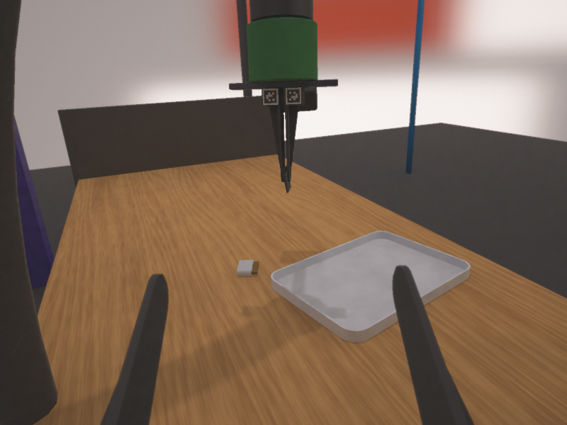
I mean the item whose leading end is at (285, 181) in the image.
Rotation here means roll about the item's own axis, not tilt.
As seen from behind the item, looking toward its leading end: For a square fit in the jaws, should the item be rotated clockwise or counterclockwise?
Counterclockwise
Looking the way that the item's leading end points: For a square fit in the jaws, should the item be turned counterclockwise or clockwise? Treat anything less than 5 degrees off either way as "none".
Counterclockwise
